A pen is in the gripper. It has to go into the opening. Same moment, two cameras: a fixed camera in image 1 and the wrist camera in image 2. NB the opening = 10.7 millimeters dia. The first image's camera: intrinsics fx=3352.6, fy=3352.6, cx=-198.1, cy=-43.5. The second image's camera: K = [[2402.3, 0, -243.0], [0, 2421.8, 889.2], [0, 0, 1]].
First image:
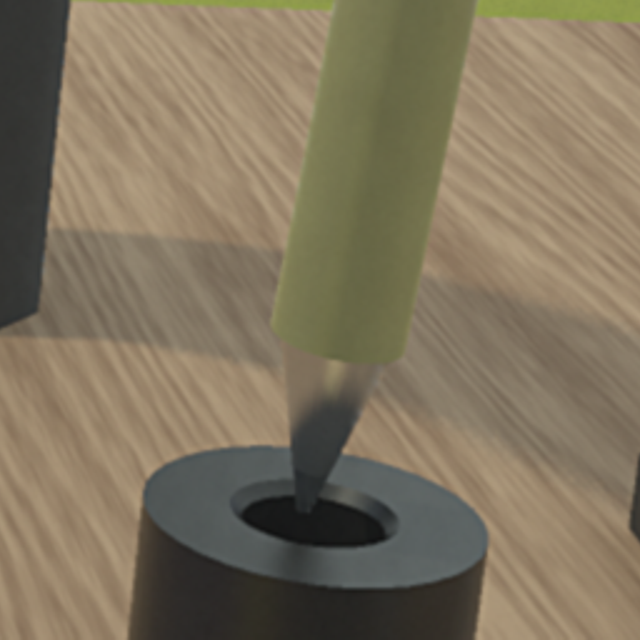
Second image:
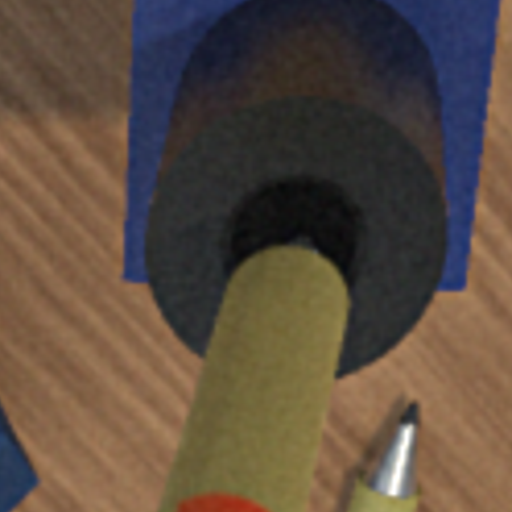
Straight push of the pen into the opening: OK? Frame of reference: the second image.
Not yet. Tilt the pen's back end 4 deg right, pivoting on its leading end. Shift the pen 1 mm left and 1 mm to the far side. Then guide it straight in.
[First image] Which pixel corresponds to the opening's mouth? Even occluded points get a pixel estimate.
(314, 513)
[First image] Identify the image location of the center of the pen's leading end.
(303, 510)
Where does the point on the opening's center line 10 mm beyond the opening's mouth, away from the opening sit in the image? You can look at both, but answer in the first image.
(329, 386)
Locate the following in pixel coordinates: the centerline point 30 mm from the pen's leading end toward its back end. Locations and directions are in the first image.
(379, 127)
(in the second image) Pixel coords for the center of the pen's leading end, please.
(302, 241)
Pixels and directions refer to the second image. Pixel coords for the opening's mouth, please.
(293, 246)
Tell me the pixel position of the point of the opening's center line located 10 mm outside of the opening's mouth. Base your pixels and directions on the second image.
(290, 289)
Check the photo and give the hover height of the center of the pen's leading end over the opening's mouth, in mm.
0 mm
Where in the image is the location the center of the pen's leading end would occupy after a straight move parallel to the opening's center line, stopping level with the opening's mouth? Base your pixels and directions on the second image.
(302, 240)
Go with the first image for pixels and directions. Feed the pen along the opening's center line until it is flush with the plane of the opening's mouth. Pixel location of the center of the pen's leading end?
(302, 512)
